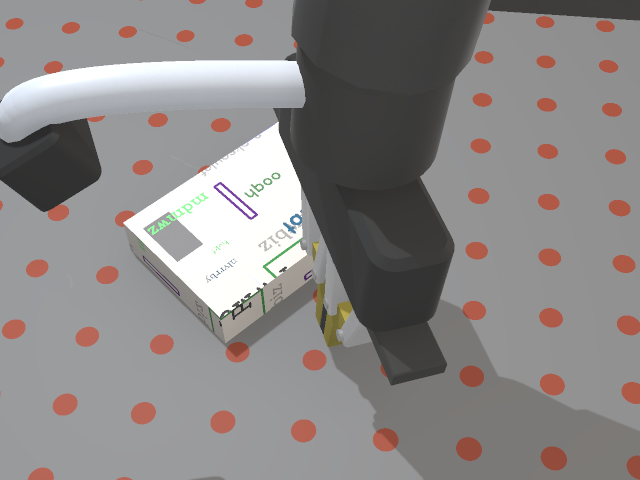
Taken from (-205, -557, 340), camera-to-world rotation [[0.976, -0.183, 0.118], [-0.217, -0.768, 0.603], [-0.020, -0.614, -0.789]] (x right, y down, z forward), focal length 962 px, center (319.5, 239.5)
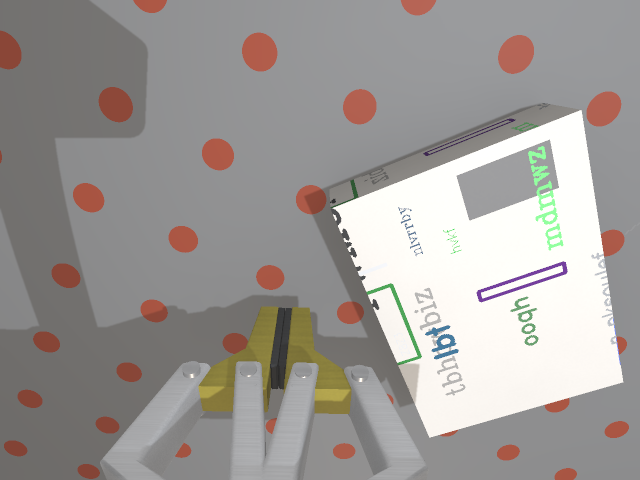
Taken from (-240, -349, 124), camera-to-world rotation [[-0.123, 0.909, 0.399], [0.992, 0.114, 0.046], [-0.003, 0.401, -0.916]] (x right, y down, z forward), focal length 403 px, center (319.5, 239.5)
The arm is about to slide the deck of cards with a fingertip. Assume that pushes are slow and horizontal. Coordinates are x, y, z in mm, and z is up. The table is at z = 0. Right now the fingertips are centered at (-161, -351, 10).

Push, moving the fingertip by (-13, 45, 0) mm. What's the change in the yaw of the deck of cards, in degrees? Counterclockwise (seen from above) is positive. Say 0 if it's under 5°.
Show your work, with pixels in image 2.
The push goes from (285, 318) to (424, 298).
In image 2, it goes mostly right.
The center of mass is at (480, 288).
The push's line passes through the center of mass.
Pushing right, through the center of mass, slides it with almost no turn.
Answer: 0

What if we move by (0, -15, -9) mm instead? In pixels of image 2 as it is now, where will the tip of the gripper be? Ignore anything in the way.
(244, 299)

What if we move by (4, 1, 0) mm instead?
(287, 327)

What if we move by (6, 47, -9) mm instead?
(413, 329)
